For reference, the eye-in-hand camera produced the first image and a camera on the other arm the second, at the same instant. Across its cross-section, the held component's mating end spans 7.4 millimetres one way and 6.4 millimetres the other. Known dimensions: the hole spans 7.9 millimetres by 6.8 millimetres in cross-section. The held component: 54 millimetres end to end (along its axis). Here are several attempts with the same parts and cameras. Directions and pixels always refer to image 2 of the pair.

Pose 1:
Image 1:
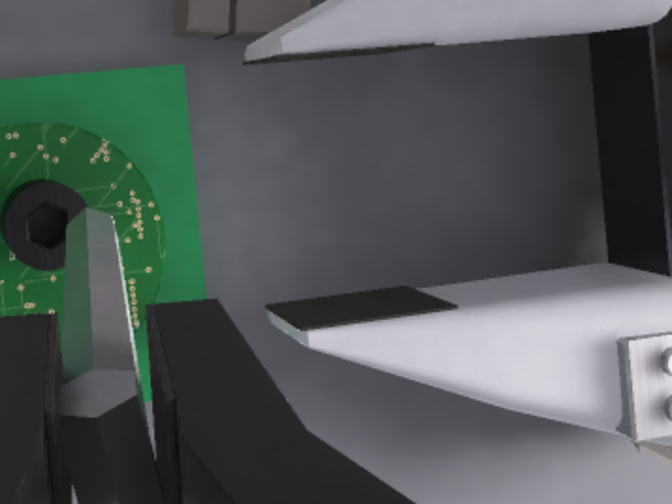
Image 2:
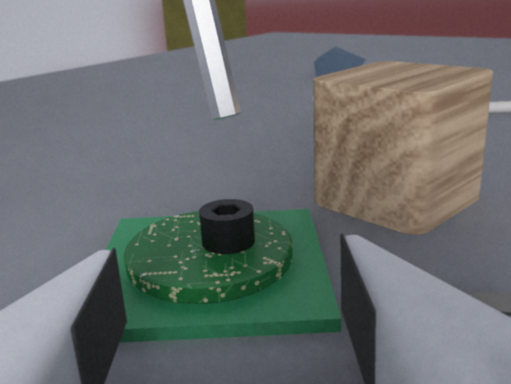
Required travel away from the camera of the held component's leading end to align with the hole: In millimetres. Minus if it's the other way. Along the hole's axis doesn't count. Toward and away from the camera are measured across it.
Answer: 2.6
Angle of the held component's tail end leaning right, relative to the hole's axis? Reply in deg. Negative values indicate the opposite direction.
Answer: -9
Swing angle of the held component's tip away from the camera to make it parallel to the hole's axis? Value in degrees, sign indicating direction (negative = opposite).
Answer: 11
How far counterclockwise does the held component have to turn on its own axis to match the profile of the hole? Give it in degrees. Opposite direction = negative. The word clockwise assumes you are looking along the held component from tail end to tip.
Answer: -9
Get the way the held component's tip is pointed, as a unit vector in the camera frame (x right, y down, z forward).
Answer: [0.23, 0.96, 0.17]
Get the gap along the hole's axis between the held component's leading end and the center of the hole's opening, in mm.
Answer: 26.0 mm

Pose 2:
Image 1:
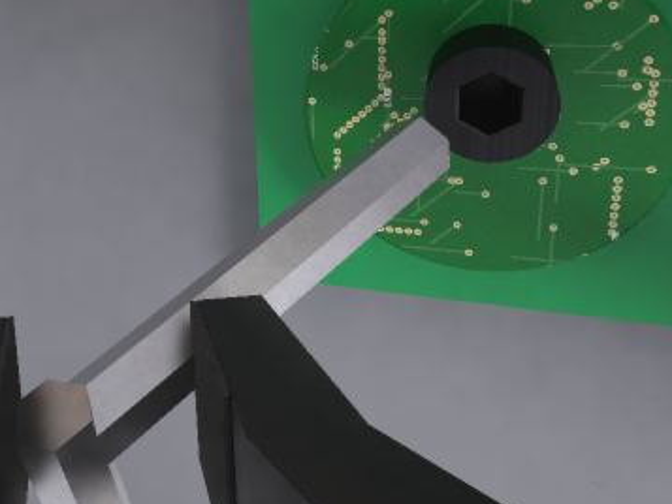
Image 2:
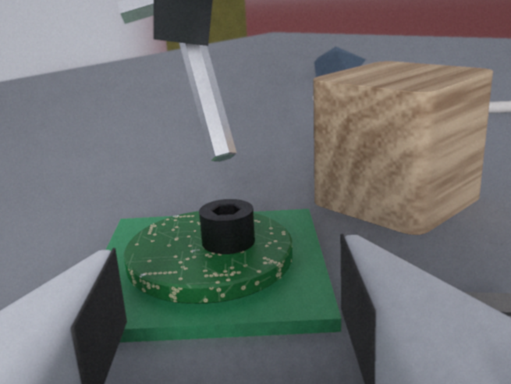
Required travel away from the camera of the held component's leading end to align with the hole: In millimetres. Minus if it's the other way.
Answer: -6.7
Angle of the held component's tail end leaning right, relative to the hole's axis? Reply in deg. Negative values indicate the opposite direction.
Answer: -11
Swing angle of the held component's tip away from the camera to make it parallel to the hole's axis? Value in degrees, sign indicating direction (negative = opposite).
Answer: 32
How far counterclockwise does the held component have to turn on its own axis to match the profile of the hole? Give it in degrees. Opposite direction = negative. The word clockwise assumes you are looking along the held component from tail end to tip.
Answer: 0
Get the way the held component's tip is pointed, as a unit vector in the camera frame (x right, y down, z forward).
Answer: [0.26, 0.95, -0.18]
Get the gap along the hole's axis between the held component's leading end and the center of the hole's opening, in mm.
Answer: 12.4 mm

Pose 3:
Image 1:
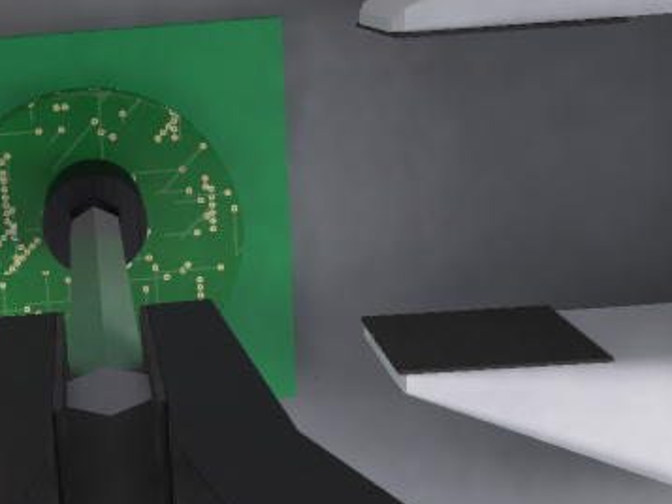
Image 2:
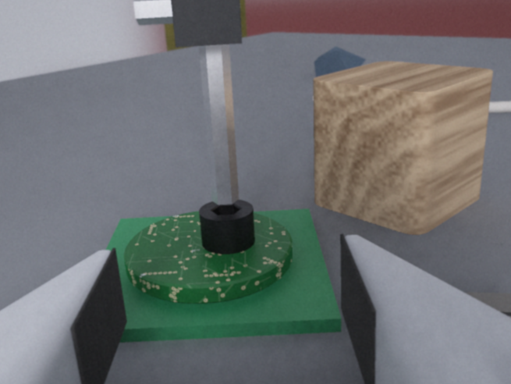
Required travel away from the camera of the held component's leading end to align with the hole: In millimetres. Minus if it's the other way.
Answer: 0.0
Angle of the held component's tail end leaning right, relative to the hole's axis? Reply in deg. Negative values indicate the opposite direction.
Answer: 0
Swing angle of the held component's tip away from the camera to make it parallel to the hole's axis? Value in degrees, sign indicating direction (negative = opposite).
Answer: 0
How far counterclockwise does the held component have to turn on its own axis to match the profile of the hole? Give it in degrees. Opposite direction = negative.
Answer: 0
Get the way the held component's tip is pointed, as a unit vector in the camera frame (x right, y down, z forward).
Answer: [0.06, 0.93, 0.37]
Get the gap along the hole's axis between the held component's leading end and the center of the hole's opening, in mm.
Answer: 2.3 mm
